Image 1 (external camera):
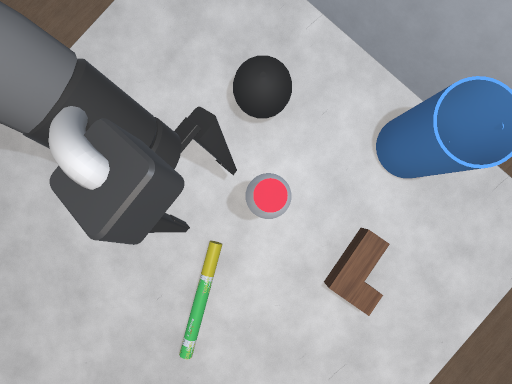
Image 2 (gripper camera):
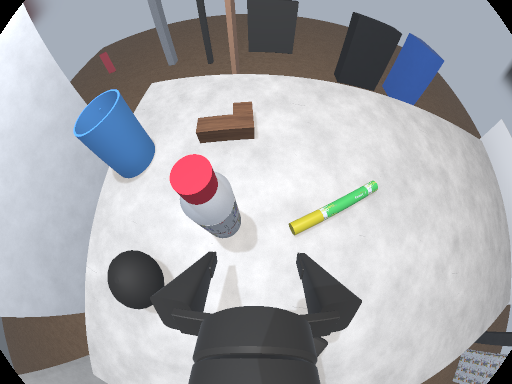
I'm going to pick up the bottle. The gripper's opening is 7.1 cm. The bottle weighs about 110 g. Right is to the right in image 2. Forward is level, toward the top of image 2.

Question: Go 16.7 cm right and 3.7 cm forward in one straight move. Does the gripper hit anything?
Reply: No
